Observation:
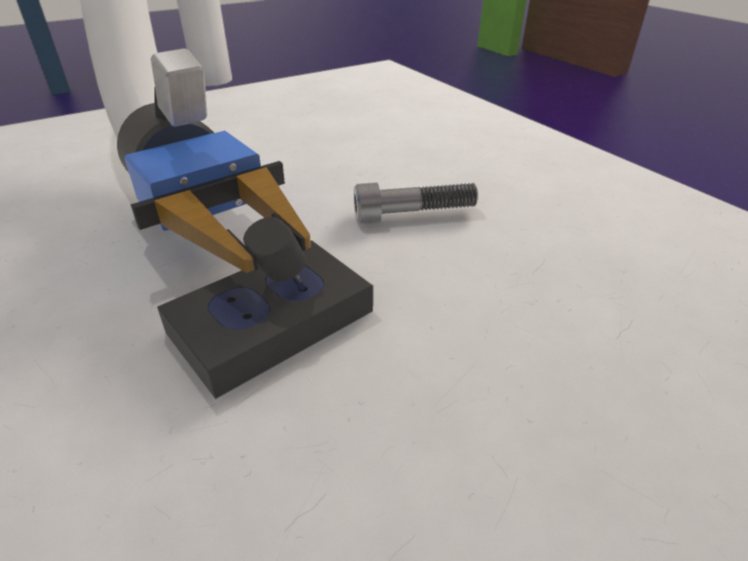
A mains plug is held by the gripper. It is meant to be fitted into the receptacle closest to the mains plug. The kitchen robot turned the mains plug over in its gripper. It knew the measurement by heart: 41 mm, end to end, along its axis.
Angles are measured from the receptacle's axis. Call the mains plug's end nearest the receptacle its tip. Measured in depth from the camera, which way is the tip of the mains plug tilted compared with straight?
Away from the camera
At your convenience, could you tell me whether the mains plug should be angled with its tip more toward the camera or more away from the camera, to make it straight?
Toward
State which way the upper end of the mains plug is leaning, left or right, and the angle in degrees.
Left, 17 degrees
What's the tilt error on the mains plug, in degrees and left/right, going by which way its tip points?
17° right
